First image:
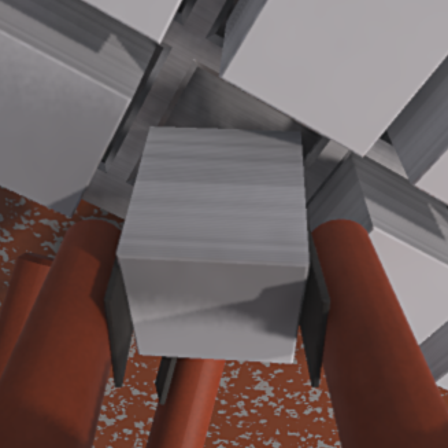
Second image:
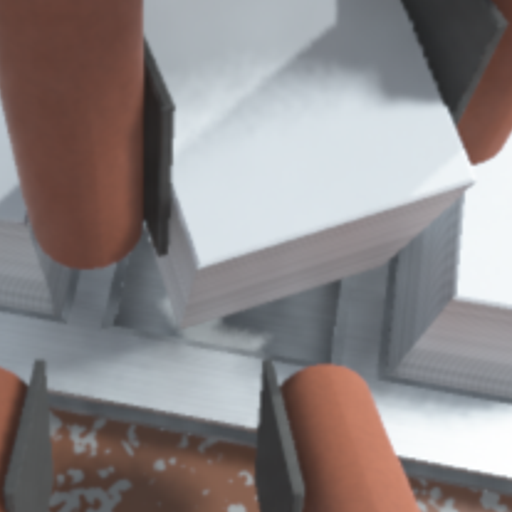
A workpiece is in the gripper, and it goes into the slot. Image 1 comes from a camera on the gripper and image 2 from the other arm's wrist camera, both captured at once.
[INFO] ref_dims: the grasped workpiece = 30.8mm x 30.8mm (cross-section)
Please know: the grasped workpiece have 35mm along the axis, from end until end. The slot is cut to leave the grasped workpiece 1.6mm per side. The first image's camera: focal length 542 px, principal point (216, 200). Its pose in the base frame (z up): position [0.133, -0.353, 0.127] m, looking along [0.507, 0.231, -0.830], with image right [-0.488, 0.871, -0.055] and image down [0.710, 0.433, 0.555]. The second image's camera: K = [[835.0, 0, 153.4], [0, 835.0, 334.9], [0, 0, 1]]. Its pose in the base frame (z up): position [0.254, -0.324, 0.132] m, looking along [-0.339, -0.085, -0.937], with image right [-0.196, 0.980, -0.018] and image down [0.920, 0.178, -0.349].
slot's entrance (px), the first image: (225, 160)
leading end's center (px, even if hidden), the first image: (225, 183)
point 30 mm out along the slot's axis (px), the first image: (218, 235)
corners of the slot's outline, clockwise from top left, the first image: (196, 68), (323, 139), (249, 237), (133, 180)
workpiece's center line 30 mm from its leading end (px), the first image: (215, 293)
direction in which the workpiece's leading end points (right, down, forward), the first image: [0.07, -0.70, 0.71]
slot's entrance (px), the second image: (238, 244)
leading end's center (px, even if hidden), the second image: (246, 200)
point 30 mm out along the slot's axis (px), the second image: (257, 136)
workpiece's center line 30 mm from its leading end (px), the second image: (281, 110)
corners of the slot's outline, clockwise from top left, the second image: (155, 137), (357, 170), (332, 362), (112, 322)
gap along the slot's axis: 12.0 mm
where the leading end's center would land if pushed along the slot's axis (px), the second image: (239, 238)
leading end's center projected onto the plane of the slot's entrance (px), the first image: (227, 157)
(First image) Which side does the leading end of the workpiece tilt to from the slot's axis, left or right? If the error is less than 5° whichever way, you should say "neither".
neither
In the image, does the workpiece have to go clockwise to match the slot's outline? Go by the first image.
Yes.
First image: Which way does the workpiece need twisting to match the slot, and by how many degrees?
Clockwise, 29.4°
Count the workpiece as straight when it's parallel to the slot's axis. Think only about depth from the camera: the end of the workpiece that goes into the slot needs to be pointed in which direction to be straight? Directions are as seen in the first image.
Away from the camera
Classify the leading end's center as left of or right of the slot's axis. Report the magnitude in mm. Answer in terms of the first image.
right, 0.4 mm
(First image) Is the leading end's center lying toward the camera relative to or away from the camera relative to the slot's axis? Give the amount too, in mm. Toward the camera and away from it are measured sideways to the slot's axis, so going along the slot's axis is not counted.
toward, 1.0 mm
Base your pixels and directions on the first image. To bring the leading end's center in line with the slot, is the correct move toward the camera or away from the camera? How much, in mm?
away, 1.0 mm
